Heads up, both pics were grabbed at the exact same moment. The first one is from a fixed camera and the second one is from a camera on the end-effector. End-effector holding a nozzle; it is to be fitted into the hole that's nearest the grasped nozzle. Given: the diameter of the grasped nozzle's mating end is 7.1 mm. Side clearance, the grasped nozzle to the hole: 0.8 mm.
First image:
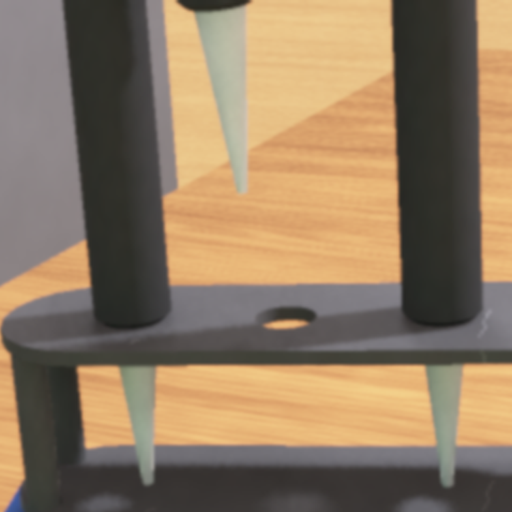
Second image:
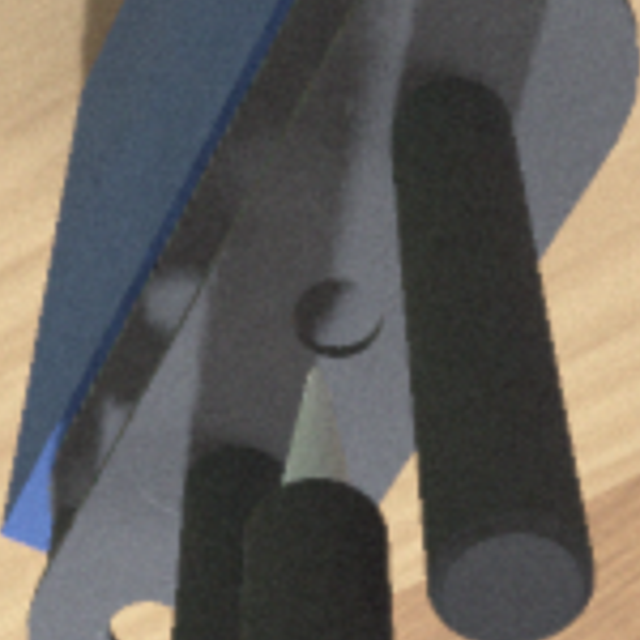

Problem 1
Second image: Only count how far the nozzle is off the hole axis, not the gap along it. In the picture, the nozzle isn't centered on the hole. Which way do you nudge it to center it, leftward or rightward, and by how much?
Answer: Rightward, 2.1 mm

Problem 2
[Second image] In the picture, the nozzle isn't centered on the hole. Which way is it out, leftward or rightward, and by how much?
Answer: Leftward, 2.1 mm

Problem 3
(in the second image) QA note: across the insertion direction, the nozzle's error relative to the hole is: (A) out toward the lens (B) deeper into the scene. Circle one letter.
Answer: A

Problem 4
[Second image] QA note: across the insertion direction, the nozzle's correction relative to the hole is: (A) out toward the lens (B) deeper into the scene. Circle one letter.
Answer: B

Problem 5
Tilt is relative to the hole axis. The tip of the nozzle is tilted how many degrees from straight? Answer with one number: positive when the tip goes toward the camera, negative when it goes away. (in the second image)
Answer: -3°

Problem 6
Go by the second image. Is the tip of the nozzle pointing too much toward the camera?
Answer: No
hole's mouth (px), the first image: [285, 317]
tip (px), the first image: [242, 192]
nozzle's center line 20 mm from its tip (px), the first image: [224, 46]
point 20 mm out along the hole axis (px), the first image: [277, 179]
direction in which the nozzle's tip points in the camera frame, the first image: [0.13, 0.90, 0.42]
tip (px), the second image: [316, 374]
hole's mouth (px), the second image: [337, 319]
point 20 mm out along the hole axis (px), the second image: [341, 432]
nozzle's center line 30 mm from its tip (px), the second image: [316, 562]
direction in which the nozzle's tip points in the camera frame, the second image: [0.00, -0.59, 0.81]
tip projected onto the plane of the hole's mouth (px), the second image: [314, 265]
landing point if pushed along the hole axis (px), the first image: [251, 328]

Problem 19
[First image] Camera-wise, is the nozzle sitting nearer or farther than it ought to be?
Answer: nearer

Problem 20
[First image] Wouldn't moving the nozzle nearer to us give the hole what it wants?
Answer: No

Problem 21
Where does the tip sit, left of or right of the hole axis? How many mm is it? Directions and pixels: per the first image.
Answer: left, 4.9 mm

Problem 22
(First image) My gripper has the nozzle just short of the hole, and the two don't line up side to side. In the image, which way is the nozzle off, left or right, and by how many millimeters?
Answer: Left, 4.9 mm
